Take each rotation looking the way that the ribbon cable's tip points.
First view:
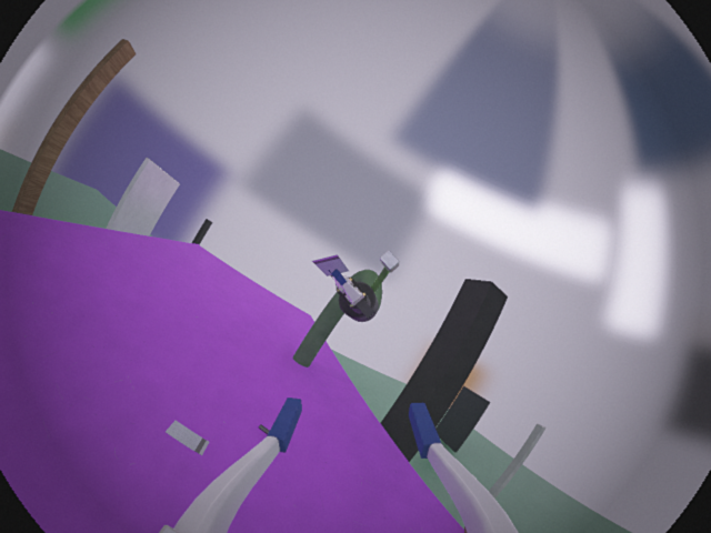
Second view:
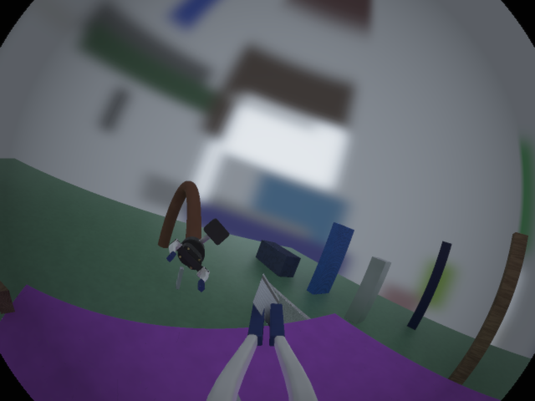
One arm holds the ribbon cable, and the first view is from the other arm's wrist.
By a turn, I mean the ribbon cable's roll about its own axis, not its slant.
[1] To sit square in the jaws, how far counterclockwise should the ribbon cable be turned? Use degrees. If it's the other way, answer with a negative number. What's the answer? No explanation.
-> -31

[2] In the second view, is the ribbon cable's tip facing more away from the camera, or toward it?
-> away

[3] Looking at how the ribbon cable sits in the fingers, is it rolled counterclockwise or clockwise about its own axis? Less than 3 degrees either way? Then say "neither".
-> counterclockwise
